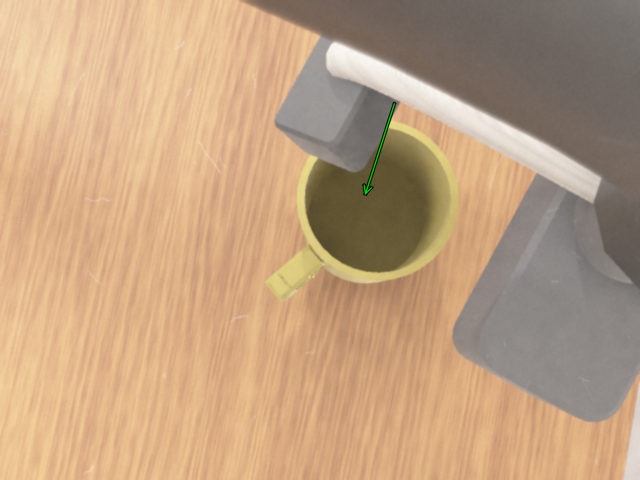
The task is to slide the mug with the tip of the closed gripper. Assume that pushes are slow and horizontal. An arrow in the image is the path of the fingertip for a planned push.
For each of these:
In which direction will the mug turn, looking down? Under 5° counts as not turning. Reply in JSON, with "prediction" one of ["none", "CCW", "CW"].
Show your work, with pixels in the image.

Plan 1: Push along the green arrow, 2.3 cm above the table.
Center of mass: (361, 219)
Path: (394, 103) to (365, 193)
Looking along the push, its line passes 0.2 cm right of the center of mass.
That leaves almost no lever to turn it.
Answer: {"prediction": "none"}
